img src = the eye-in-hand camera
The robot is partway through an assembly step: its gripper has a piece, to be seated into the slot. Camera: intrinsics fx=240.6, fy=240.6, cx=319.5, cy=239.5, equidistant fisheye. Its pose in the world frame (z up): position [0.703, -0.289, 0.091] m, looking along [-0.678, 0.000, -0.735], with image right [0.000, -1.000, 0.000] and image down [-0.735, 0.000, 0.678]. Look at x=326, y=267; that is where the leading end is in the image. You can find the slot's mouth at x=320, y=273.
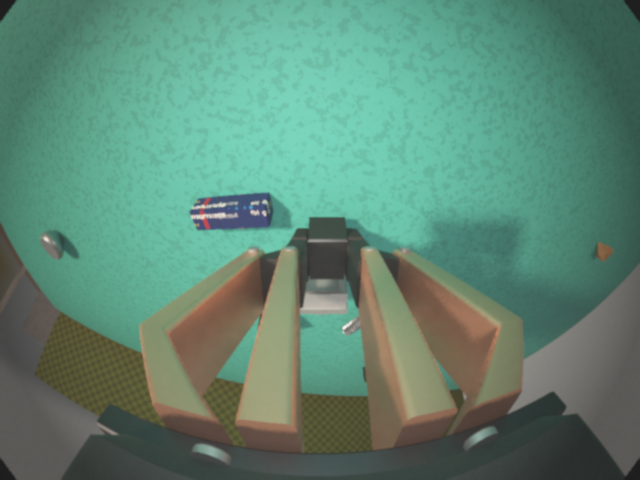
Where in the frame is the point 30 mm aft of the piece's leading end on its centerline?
x=327, y=230

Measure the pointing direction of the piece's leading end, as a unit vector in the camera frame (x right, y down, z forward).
[0.00, 0.74, 0.68]

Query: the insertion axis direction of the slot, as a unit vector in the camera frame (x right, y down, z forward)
[0.00, 0.73, 0.68]

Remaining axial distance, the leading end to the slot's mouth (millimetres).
7.5 mm

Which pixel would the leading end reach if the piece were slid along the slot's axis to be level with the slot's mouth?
x=326, y=275

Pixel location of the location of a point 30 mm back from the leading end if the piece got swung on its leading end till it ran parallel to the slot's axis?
x=327, y=230

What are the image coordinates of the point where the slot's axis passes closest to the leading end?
x=320, y=265

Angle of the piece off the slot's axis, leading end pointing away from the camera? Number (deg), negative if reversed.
0

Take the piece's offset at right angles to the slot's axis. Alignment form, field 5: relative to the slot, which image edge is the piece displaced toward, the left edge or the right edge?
Right edge

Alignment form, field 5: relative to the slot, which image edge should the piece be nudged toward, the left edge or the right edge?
Left edge

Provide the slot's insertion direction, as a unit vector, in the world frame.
[-1.00, 0.00, 0.00]

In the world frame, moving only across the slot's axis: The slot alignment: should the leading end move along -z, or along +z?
-z

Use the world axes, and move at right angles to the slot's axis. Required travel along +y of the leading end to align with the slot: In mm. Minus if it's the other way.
3.5

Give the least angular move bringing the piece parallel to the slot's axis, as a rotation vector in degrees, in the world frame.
[0, 0, 0]
